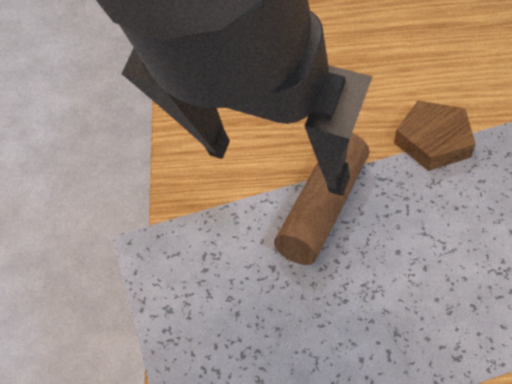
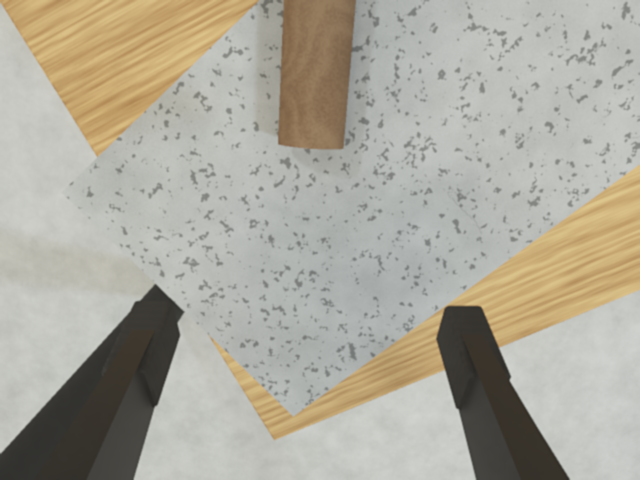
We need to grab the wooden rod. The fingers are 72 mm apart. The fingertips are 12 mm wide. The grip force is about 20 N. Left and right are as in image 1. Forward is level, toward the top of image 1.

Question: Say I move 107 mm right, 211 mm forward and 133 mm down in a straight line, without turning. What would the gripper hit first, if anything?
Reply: Nothing
